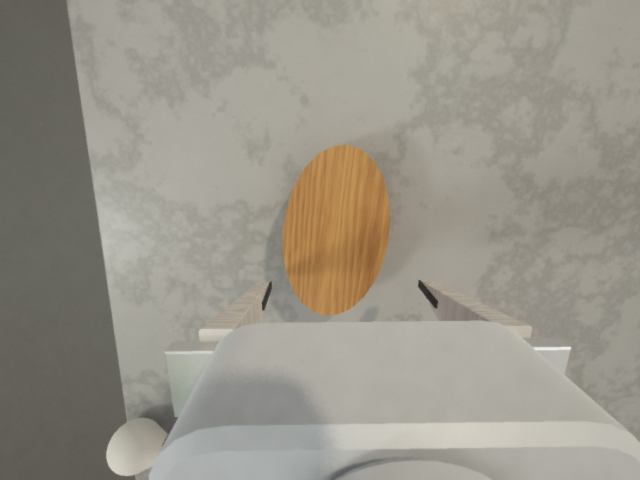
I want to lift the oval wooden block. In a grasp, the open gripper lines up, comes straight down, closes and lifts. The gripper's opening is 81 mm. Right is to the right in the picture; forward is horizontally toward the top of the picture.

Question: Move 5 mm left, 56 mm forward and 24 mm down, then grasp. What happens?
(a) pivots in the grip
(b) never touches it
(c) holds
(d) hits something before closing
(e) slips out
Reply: c

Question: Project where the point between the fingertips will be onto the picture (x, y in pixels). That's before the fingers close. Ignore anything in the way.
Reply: [334, 178]
